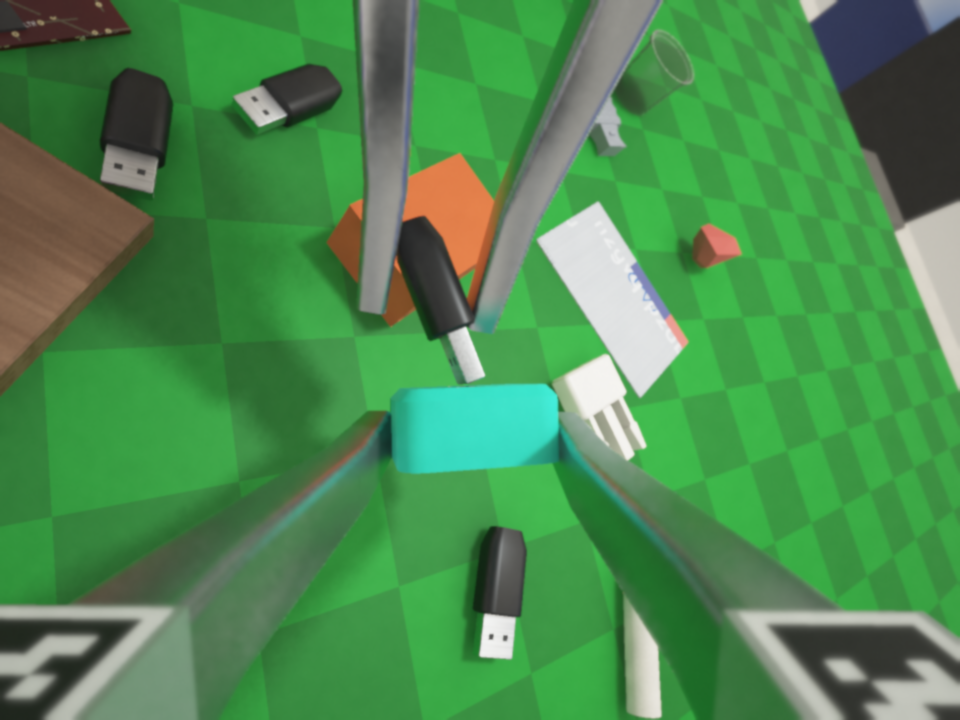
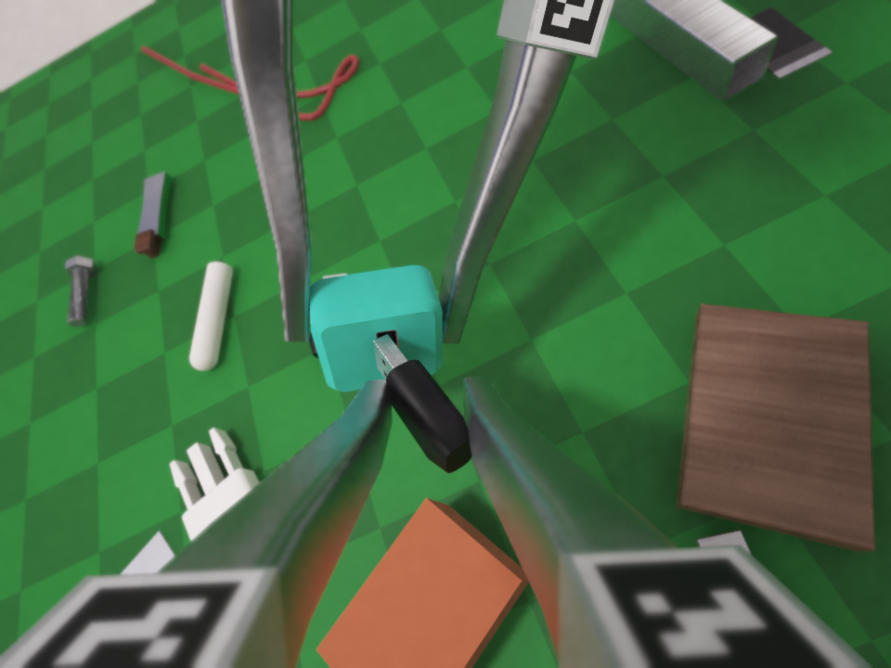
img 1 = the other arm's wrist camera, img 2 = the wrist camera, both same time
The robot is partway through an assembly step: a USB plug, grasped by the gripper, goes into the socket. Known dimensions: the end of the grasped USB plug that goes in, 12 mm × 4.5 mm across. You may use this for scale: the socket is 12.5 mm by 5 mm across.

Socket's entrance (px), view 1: [462, 386]
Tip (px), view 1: [470, 381]
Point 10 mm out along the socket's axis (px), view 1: [461, 343]
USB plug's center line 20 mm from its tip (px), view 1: [438, 300]
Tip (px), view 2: [382, 351]
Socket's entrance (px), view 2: [388, 347]
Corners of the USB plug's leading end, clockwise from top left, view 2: [372, 340], [387, 333], [391, 361], [377, 368]
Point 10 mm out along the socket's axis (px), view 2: [393, 374]
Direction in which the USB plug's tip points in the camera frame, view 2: [-0.54, -0.62, 0.56]
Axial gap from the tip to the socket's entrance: 0.0013 m
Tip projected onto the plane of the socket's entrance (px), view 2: [381, 347]
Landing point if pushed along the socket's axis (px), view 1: [470, 386]
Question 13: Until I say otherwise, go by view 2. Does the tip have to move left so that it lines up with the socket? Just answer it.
No
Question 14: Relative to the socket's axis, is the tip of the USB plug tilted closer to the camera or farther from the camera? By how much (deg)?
1.5° closer
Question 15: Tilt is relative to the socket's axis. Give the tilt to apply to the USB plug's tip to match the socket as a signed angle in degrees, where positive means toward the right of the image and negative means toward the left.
+19.8°
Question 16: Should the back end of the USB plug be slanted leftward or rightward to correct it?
It should be slanted leftward.
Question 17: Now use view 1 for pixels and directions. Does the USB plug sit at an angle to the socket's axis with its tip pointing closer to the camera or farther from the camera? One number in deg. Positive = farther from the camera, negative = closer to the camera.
3.3
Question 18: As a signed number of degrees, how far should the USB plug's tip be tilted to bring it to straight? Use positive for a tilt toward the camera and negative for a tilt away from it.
+3.3°
